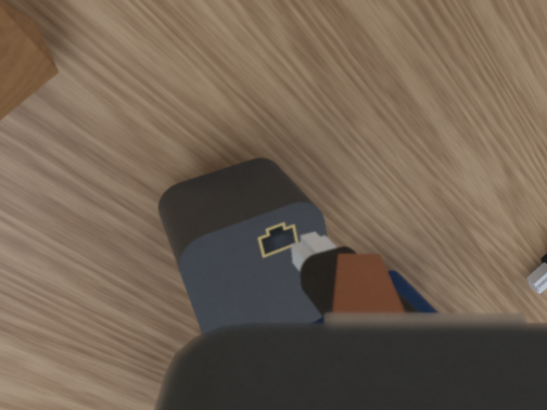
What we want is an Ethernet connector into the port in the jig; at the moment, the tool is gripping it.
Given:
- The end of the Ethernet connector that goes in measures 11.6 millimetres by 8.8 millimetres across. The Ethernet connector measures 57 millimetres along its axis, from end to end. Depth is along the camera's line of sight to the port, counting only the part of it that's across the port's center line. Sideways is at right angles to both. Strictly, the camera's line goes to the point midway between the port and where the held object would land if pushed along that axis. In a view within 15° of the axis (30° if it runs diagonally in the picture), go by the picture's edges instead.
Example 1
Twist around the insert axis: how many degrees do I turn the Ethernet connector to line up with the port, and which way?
7°, counterclockwise
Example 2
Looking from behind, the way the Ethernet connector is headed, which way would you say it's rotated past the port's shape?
Clockwise.
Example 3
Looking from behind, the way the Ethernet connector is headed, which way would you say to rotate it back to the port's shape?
Counterclockwise.
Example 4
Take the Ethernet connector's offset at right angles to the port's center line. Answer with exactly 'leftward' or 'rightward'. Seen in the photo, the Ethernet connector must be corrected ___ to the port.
leftward
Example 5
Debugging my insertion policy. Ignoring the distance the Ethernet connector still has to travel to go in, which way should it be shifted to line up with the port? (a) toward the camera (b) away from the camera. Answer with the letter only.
b
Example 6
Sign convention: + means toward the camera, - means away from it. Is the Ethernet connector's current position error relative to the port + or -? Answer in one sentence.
The error is +.
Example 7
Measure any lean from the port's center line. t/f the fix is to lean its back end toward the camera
false
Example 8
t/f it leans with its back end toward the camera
true
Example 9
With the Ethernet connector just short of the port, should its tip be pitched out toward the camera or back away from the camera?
Out toward the camera
